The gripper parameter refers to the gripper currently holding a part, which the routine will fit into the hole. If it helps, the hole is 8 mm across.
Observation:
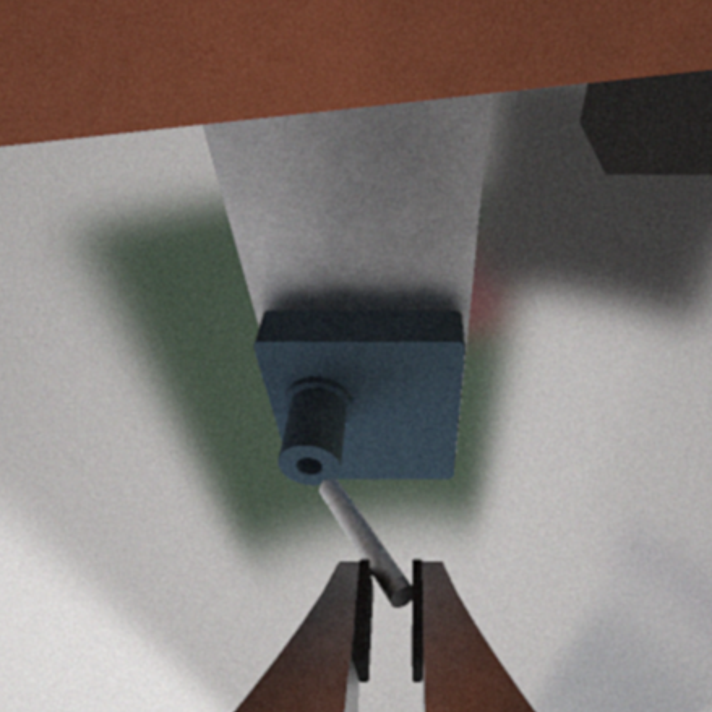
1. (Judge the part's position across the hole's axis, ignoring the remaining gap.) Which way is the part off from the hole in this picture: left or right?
right

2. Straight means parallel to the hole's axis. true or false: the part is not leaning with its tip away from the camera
false

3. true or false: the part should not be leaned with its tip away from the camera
true

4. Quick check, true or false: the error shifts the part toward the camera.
True

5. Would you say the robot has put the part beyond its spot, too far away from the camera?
No

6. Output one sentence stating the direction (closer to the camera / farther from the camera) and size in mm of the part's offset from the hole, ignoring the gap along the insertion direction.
The part is 6.8 mm closer to the camera.

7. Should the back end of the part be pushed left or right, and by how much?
Left, 23°
